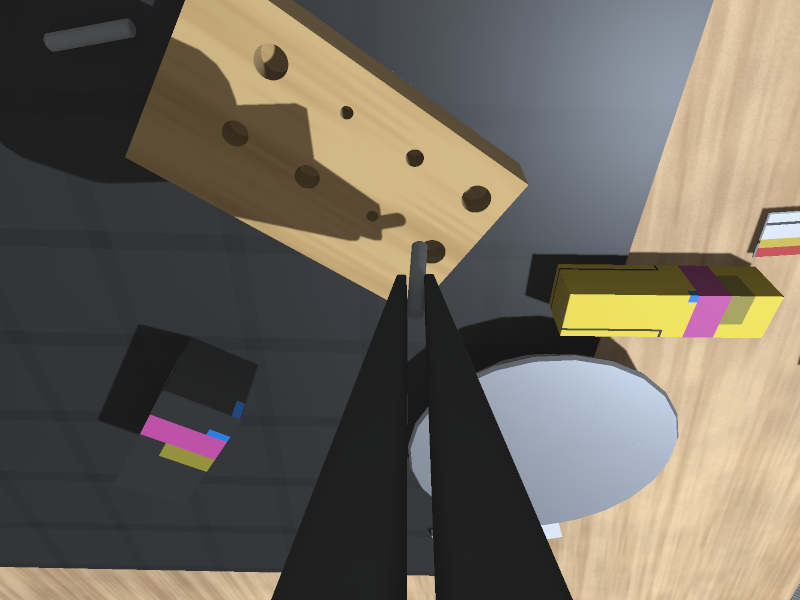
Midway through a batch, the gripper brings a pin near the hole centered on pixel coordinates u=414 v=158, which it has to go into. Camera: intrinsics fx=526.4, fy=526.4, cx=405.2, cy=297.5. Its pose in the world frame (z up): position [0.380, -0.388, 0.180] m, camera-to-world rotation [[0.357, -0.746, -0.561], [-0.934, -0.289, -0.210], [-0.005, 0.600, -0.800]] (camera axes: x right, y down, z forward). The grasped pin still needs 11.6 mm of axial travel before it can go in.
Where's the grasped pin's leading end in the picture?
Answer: (419, 244)

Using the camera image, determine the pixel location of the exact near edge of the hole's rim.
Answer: (414, 149)

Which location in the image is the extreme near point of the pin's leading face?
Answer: (419, 240)

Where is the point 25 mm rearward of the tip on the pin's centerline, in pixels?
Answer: (415, 309)

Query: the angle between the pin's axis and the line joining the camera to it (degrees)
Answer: 51°

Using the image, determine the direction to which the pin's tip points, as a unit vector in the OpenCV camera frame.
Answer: [0.07, -0.84, 0.54]

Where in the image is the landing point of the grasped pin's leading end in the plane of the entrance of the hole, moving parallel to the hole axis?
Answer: (419, 227)

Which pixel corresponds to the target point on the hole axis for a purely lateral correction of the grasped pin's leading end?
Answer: (415, 173)

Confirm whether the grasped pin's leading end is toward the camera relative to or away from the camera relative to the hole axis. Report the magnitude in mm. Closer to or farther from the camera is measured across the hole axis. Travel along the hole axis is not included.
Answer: away, 24.7 mm

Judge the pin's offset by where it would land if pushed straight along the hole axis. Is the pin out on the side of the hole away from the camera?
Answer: Yes

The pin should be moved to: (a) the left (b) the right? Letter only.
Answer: a

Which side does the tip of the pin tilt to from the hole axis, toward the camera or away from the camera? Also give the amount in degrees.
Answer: toward, 20°

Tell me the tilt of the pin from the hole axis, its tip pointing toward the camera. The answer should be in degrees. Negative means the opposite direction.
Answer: 20

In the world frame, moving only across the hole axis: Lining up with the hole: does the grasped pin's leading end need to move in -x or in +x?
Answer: +x

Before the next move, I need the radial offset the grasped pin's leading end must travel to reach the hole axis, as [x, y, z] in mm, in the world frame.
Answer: [22.4, 10.4, 0.0]

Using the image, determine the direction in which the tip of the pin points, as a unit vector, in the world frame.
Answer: [0.35, 0.07, -0.94]

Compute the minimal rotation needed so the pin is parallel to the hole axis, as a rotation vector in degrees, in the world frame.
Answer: [-4, 20, 0]

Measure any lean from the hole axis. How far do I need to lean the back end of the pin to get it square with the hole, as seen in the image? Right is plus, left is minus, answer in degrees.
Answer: 4°

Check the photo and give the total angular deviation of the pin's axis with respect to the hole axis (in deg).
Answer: 21°
